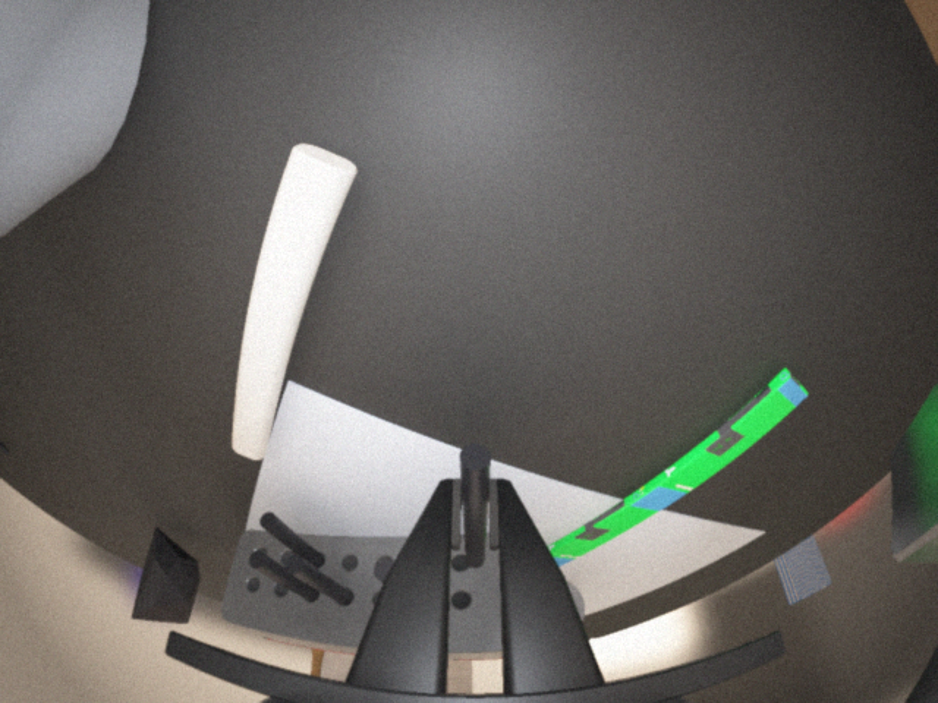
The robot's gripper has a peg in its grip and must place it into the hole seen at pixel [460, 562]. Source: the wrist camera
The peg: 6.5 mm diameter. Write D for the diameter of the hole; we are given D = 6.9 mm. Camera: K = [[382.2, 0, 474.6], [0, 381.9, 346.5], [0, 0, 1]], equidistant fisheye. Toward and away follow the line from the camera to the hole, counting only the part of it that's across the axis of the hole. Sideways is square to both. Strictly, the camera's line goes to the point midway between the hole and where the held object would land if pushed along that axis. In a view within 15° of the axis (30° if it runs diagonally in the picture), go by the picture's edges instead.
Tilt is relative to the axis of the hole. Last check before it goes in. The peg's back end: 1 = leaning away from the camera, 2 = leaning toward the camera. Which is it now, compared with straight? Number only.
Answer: 2
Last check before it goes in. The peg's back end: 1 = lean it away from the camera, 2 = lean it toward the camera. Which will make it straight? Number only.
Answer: 1
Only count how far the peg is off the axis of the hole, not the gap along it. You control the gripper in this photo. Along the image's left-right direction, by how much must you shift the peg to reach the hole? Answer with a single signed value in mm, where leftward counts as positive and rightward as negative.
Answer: +5 mm
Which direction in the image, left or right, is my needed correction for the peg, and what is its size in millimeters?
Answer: Left, 5 mm
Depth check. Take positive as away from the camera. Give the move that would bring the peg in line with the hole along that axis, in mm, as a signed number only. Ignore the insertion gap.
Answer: +4
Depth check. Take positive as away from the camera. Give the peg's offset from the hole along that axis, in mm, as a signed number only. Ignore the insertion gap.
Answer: -4
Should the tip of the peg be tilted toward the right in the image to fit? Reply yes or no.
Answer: yes
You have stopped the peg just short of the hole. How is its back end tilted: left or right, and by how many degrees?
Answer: Right, 7°
